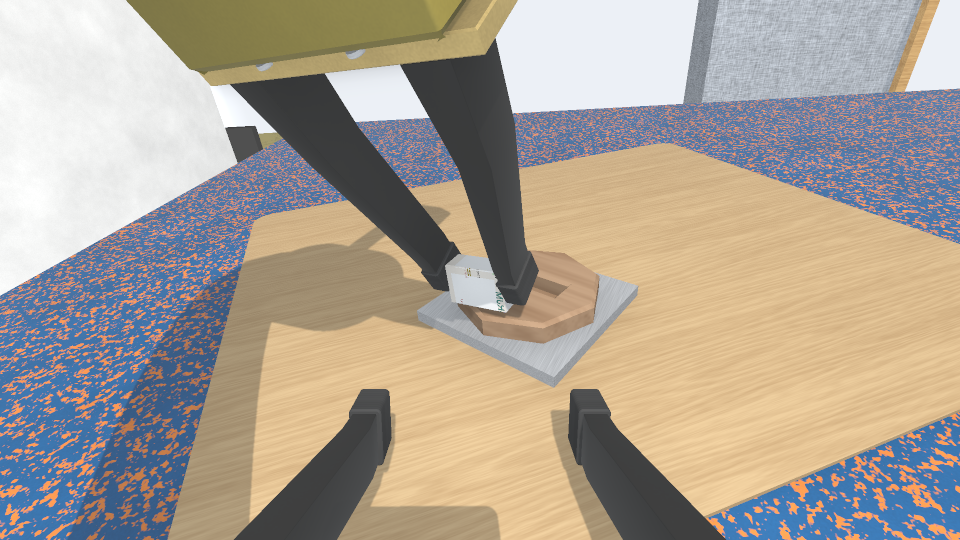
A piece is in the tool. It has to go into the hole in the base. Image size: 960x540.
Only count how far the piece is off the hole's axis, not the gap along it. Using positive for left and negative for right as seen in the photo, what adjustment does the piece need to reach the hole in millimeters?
-25.9 mm

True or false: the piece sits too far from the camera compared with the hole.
False

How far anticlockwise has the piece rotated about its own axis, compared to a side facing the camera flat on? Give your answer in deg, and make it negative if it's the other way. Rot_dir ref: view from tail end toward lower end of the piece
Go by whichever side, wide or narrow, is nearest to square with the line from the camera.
-33

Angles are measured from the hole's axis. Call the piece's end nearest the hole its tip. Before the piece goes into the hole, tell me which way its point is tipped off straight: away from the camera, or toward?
Toward

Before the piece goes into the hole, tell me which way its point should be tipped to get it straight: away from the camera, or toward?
Away

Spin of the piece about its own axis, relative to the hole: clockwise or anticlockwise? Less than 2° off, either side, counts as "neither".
Anticlockwise

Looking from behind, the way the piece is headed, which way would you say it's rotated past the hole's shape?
Counterclockwise.
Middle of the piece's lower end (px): [484, 301]
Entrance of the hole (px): [535, 281]
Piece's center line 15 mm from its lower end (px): [480, 273]
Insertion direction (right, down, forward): [0.08, 0.85, 0.52]
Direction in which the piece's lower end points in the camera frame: [0.13, 0.87, 0.47]
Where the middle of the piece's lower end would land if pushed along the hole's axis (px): [484, 307]
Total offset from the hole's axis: 33.9 mm
